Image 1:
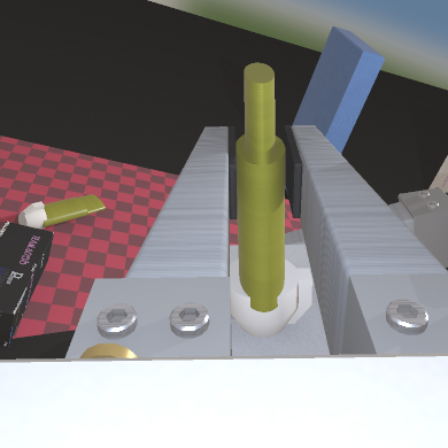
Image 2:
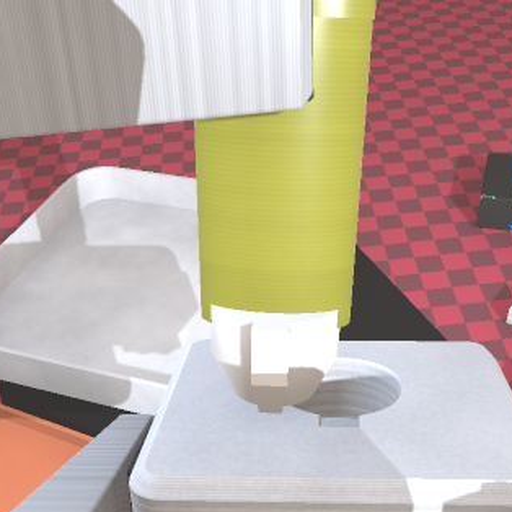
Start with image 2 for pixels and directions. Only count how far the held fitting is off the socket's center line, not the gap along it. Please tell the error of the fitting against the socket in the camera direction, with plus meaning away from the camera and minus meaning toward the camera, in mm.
-2.5 mm
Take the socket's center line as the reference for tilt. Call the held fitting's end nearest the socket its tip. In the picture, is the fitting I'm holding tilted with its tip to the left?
Yes
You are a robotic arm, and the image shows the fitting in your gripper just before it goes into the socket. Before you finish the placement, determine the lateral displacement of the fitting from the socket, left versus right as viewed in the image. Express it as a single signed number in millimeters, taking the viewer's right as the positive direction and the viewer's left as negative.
-10.9 mm
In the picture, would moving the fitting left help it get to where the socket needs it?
No
